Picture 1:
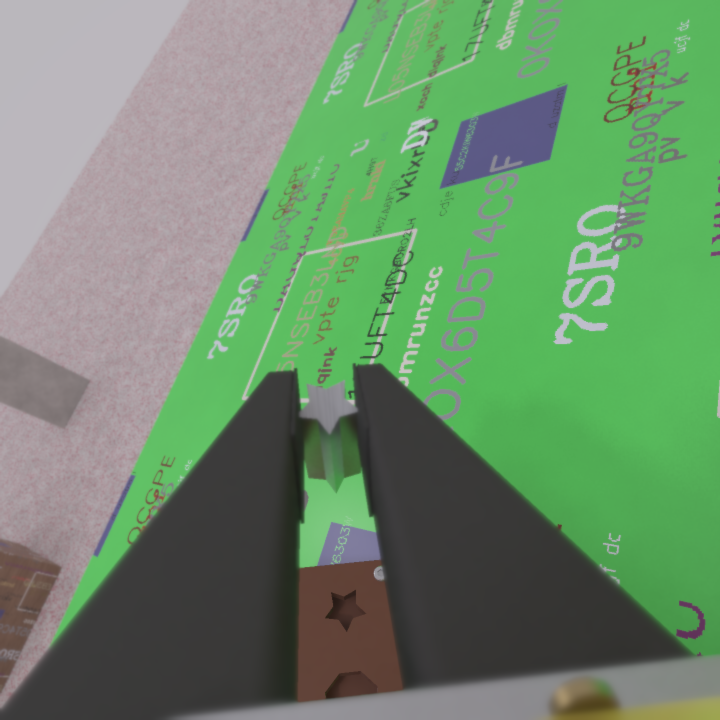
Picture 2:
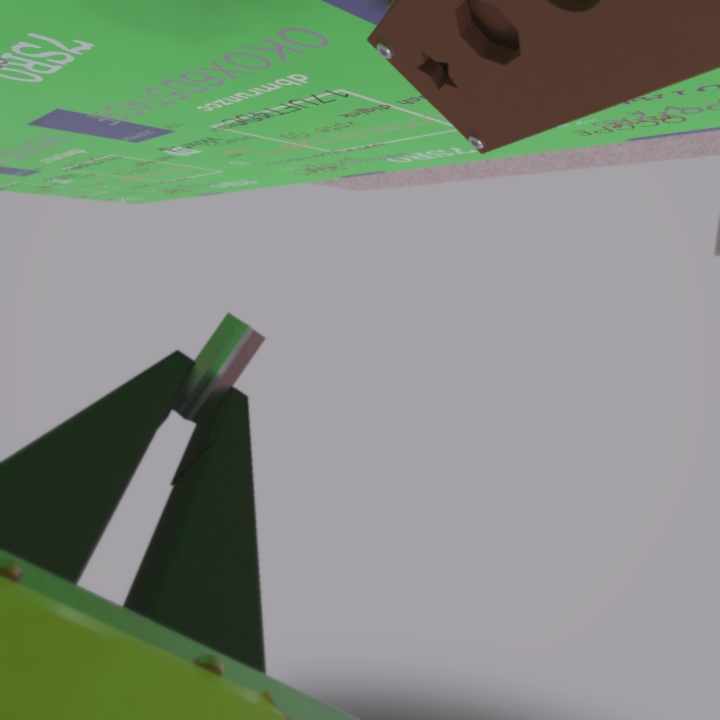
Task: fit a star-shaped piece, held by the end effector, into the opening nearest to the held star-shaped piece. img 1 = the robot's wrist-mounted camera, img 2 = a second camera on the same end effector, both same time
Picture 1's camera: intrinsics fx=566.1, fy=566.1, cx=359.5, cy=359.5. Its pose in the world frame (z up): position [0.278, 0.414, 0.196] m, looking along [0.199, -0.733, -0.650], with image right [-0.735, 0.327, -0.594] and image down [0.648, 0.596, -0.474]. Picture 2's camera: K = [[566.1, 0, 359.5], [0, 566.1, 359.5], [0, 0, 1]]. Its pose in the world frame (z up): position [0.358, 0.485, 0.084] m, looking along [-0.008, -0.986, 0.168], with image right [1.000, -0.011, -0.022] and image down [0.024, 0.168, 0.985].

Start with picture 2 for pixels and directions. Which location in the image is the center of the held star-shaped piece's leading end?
(246, 325)
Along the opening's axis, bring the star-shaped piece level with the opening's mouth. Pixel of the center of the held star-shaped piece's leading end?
(427, 79)
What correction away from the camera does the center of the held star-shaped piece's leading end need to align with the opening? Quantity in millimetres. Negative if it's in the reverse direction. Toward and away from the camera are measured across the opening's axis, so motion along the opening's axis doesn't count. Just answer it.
-6.3
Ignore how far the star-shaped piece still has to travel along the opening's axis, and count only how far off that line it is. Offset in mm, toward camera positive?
-6.3 mm
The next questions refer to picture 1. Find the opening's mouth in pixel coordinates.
(344, 608)
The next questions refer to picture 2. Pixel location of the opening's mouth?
(436, 72)
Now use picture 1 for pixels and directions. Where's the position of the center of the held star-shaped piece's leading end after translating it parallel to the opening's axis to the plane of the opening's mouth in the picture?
(343, 589)
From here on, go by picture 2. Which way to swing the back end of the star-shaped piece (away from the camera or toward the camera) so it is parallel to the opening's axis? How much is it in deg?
away, 5.5 deg
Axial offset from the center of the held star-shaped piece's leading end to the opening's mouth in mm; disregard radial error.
85.5 mm
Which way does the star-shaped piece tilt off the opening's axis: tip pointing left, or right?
left
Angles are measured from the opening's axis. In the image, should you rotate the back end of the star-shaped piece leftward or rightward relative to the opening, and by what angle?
Leftward, 1.6°
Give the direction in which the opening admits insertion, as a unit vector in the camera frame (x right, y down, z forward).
[0.59, -0.81, 0.03]
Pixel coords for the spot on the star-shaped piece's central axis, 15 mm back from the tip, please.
(214, 370)
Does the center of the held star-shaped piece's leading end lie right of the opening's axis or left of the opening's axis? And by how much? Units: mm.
left, 0.8 mm
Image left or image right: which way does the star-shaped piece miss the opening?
Image left
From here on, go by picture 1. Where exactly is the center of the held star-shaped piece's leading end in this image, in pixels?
(334, 467)
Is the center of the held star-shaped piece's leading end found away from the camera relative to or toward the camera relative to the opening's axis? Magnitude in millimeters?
away, 6.4 mm
